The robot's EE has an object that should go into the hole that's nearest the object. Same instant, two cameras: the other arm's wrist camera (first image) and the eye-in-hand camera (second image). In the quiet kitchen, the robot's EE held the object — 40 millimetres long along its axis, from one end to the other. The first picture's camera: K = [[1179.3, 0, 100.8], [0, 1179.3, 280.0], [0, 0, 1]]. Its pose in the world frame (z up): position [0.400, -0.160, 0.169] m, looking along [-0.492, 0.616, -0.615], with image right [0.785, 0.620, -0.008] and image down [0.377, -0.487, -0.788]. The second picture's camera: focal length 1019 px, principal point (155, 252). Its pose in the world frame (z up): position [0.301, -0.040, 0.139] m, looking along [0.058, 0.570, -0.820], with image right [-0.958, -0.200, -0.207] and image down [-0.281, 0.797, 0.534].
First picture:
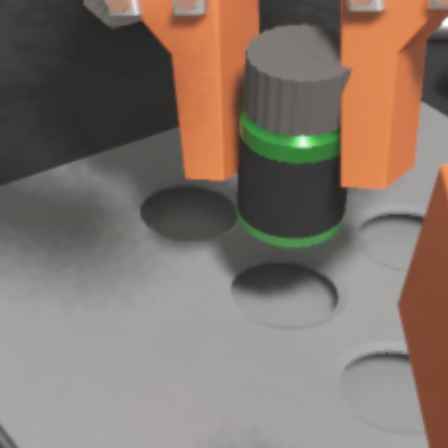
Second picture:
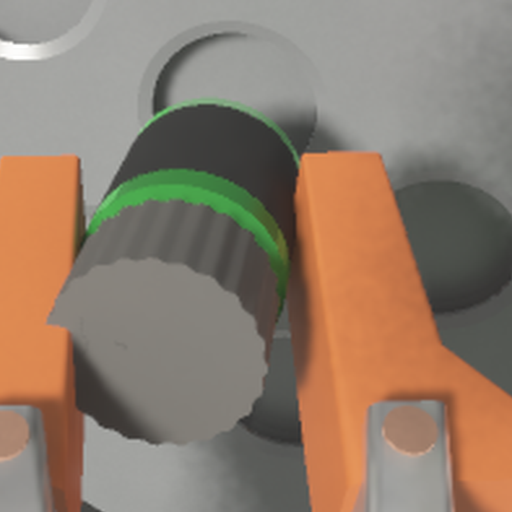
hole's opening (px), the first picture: (284, 288)
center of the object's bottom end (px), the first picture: (289, 221)
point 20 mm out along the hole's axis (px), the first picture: (292, 214)
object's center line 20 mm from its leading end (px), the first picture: (295, 142)
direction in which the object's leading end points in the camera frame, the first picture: [0.05, 0.76, 0.65]
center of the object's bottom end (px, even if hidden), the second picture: (215, 175)
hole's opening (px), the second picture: (232, 114)
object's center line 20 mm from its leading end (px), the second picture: (189, 251)
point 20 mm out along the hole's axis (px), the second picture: (209, 181)
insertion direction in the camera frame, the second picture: [0.21, -0.53, 0.82]
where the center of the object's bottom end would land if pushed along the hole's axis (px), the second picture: (235, 115)
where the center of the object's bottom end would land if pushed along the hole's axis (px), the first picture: (282, 288)
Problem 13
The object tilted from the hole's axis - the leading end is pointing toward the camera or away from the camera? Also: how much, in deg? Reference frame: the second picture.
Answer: away, 4 degrees
